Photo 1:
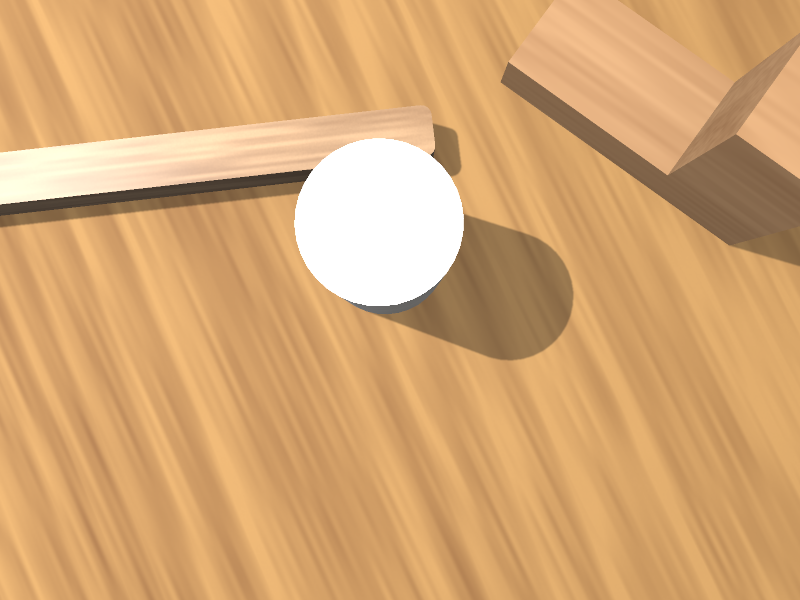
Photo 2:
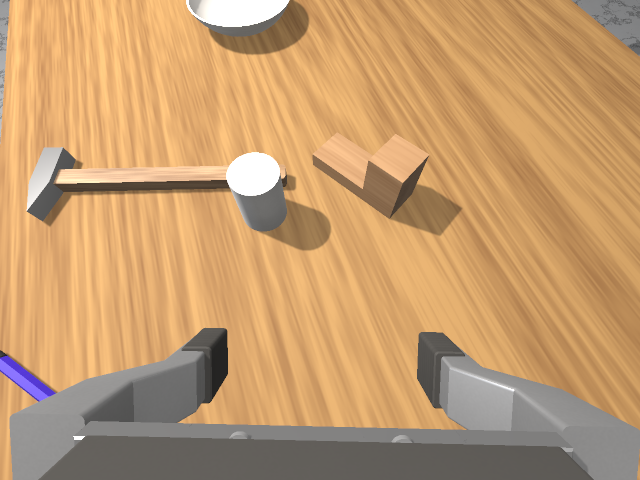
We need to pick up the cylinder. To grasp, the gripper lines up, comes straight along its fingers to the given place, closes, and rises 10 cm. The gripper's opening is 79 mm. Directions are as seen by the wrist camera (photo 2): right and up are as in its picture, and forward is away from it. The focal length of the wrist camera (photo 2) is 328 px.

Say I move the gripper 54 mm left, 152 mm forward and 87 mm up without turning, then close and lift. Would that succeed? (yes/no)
yes

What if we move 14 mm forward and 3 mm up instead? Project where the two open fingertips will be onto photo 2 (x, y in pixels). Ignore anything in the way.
(236, 335) and (408, 339)

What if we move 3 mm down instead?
(228, 359) and (417, 363)

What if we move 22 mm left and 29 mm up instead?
(175, 283) and (364, 287)

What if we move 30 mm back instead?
(202, 383) and (444, 388)

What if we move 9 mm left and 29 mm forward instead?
(225, 332) and (382, 335)

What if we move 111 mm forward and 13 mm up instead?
(269, 285) and (373, 287)

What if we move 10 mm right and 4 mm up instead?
(251, 343) and (441, 347)

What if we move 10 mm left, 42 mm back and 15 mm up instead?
(151, 348) and (424, 354)
